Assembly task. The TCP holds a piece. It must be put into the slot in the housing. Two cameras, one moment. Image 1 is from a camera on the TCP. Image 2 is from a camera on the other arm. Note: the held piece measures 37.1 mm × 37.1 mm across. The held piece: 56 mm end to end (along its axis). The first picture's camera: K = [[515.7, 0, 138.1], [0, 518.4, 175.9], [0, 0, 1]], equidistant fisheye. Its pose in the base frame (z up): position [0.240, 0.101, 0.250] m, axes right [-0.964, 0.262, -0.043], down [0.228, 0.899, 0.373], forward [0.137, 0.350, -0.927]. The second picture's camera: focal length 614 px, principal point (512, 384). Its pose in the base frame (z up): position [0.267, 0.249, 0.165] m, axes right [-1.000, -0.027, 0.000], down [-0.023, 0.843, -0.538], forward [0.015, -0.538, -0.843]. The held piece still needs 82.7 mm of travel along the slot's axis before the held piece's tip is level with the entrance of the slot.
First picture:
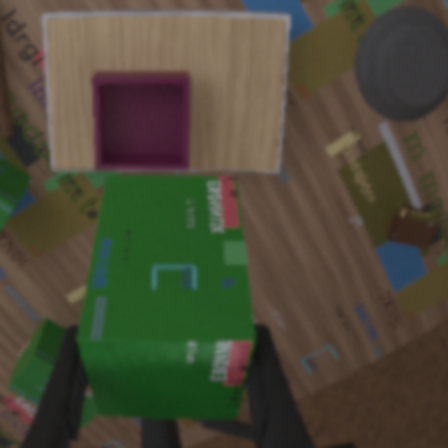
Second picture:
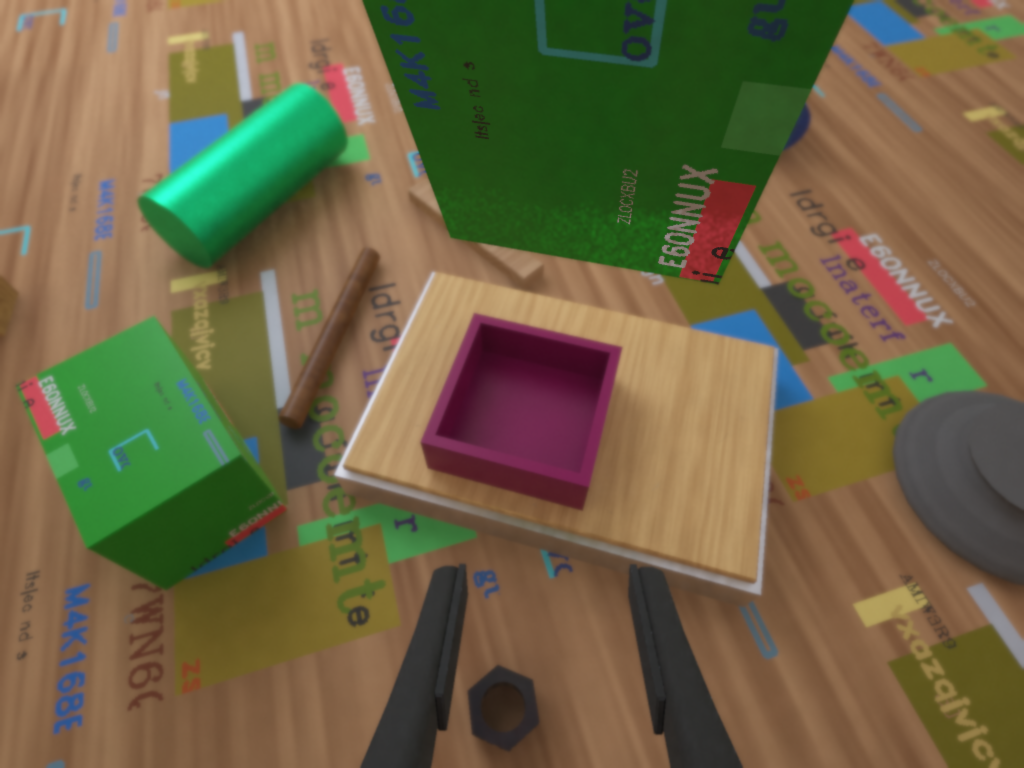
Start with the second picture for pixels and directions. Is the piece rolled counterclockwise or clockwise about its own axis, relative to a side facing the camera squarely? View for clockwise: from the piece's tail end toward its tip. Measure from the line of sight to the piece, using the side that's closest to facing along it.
clockwise

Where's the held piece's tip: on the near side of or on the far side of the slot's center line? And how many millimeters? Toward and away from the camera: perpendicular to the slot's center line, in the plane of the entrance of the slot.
near side, 8.8 mm

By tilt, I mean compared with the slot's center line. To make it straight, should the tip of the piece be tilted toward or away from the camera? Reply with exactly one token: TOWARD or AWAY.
TOWARD

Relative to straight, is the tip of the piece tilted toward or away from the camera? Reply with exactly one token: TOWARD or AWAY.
AWAY

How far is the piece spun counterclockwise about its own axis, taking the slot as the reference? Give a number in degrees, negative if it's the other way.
+1

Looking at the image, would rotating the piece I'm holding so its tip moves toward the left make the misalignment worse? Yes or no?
No

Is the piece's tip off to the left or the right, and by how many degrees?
The right, 4°
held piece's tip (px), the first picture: (171, 223)
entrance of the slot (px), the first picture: (141, 125)
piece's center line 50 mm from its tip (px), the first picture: (167, 364)
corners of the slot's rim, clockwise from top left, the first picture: (98, 84), (184, 84), (182, 165), (101, 164)
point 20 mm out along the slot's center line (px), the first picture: (139, 138)
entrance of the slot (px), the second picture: (526, 392)
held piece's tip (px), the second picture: (607, 149)
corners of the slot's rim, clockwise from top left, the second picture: (480, 322), (610, 352), (580, 473), (435, 435)
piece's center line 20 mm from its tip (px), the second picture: (615, 33)
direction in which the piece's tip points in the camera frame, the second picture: [0.10, 0.30, 0.95]
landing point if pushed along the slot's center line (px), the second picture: (565, 424)
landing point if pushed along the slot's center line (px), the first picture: (168, 139)

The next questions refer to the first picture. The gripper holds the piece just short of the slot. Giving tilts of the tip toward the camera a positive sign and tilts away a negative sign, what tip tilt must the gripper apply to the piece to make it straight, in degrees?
-16°

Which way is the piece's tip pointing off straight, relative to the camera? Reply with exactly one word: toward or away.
toward
